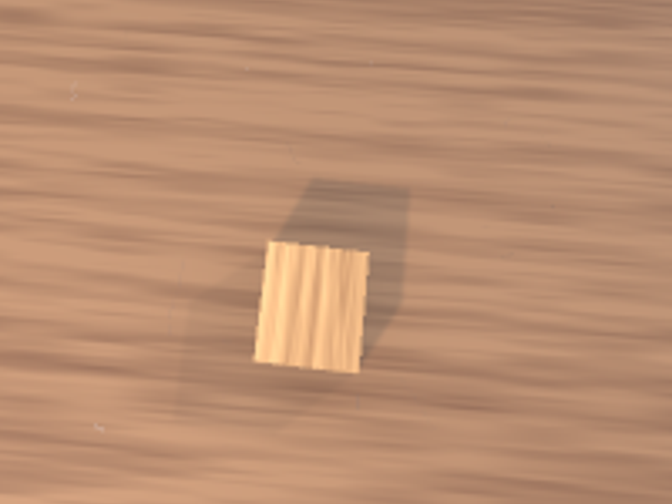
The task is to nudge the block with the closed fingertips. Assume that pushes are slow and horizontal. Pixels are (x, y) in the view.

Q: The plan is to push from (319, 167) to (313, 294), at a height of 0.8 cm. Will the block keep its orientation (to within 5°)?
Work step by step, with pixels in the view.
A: In the view, it goes mostly down.
The center of mass is at (312, 307).
The push's line passes through the center of mass.
Pushing down, through the center of mass, slides it with almost no turn.
Answer: Yes.
